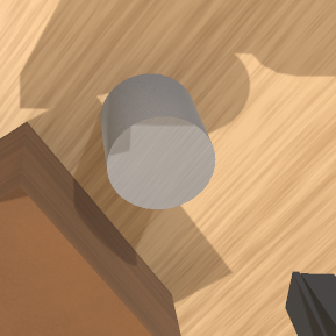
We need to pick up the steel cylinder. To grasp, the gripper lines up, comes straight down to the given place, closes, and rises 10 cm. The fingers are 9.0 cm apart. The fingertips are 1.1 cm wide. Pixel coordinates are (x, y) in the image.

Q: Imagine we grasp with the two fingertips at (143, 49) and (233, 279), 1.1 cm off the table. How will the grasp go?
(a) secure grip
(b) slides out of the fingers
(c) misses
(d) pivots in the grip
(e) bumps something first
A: a
